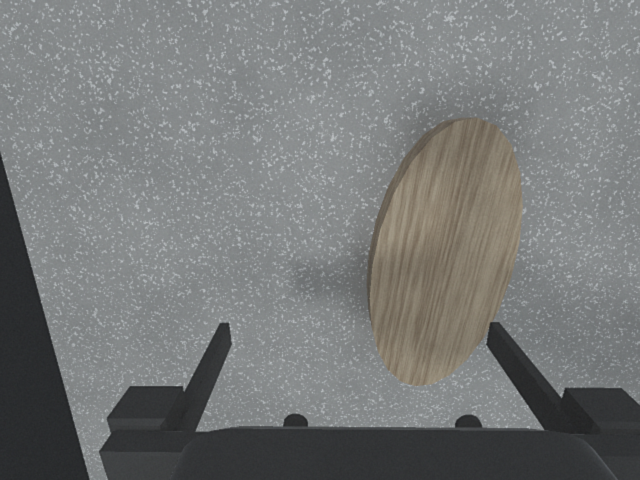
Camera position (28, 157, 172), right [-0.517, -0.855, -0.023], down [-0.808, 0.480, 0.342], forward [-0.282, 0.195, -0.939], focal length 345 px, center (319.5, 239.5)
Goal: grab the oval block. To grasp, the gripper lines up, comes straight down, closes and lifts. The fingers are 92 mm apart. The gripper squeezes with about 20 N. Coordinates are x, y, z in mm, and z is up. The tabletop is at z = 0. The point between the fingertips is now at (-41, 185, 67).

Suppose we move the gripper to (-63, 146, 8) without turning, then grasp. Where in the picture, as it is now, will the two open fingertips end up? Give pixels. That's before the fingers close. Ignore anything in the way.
(347, 264) and (527, 263)

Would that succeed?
Yes.

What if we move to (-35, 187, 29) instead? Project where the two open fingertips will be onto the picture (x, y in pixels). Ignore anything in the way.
(241, 275) and (441, 274)

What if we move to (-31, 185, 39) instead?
(234, 277) and (449, 276)
